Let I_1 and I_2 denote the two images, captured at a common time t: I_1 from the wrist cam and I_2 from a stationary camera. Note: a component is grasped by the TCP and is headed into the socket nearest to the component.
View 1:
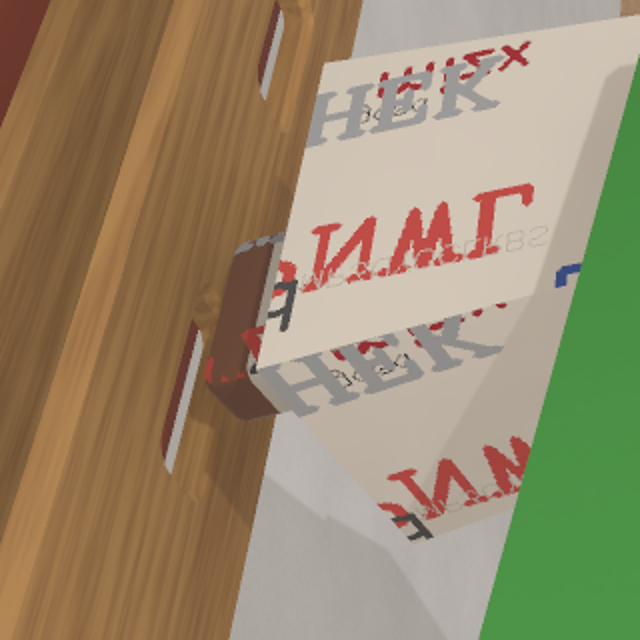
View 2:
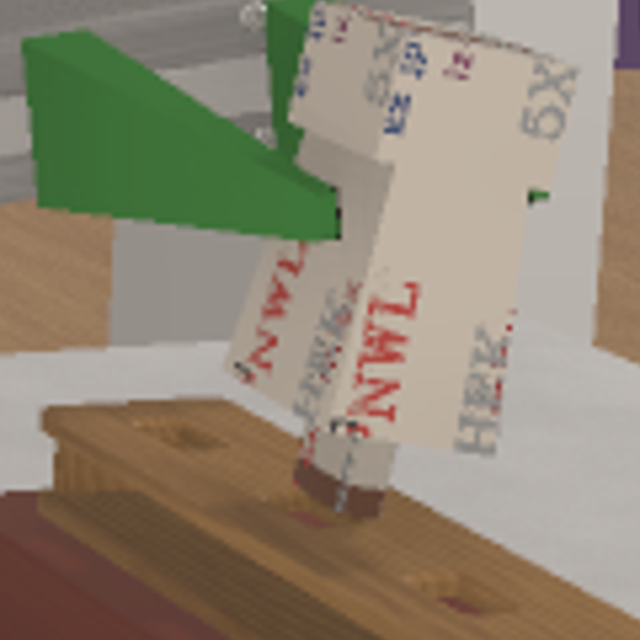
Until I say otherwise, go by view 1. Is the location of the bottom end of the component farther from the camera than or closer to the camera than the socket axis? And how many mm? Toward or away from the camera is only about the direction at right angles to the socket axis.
3.6 mm farther

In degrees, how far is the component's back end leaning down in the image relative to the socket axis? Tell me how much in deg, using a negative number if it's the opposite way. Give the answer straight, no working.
-7

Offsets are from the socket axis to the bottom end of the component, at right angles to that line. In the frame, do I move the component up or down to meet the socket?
down

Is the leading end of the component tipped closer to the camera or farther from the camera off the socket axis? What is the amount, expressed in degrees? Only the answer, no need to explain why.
7° farther

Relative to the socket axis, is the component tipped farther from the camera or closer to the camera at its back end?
closer

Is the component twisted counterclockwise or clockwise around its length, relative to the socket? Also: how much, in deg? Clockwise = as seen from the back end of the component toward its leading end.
2° clockwise
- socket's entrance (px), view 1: (201, 390)
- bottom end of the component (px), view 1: (239, 331)
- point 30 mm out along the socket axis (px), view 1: (496, 360)
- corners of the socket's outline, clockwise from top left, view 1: (205, 285), (236, 335), (197, 499), (162, 451)
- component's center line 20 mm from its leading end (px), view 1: (417, 286)
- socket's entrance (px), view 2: (311, 508)
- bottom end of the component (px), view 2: (334, 501)
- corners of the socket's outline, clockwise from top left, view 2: (260, 494), (307, 491), (364, 522), (316, 526)
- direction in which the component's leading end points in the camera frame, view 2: [-0.23, 0.95, 0.19]
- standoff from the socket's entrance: 2.8 mm
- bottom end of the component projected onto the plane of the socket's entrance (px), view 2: (333, 518)
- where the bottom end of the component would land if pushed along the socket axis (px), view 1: (212, 334)

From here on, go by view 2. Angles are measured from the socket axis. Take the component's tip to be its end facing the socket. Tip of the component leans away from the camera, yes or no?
No

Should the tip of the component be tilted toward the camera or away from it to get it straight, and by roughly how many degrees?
Away from the camera, 4°

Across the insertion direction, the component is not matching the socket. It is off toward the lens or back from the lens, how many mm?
Toward the lens, 5.5 mm.

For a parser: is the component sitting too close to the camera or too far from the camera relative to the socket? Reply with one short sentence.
It is too close to the camera.
